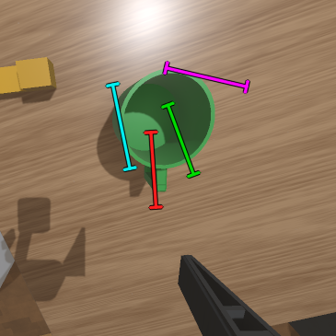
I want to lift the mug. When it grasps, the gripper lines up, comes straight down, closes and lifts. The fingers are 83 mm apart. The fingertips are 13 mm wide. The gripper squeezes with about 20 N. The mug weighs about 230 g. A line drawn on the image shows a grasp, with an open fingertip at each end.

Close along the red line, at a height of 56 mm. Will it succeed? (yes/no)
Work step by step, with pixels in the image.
Open fingertips: (150, 132) and (156, 207)
Way in: clear.
The fingers overlap it by 33 mm from their tips.
Width at the pads: 33 mm
Once gripped, the pads press on it about 5° from head-on.
Weight: about 230 g
Center of mass: (153, 125), 46 mm horizontally from the middle of where it's gripped
The pads can hold that.
Answer: yes
